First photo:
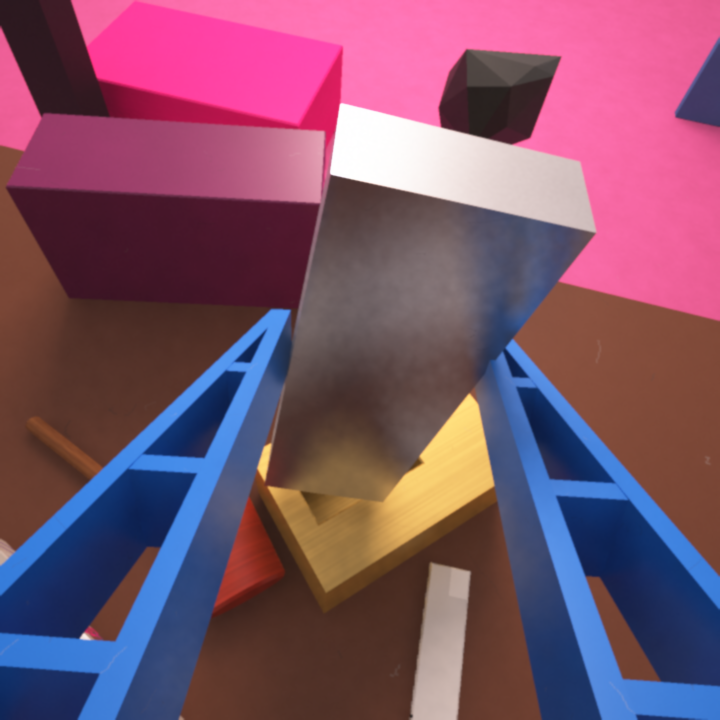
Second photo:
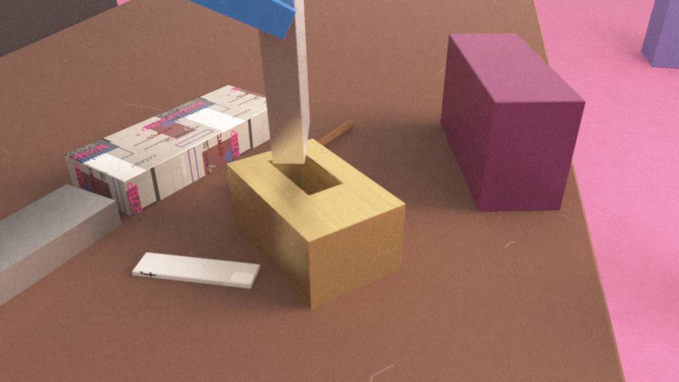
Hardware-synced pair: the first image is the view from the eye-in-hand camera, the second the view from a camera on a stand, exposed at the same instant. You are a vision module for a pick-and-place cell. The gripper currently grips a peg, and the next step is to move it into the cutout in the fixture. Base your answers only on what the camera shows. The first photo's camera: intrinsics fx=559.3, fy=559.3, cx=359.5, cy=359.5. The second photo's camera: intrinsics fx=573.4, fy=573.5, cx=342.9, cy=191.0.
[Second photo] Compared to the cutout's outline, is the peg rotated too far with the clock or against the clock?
with

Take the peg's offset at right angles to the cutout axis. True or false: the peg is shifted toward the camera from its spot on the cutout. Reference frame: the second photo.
False

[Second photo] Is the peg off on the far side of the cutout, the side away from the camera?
Yes

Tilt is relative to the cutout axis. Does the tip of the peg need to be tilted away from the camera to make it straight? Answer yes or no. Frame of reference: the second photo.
no

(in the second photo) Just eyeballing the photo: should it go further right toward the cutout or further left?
It should go further right.

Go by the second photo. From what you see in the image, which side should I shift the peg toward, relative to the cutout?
The right
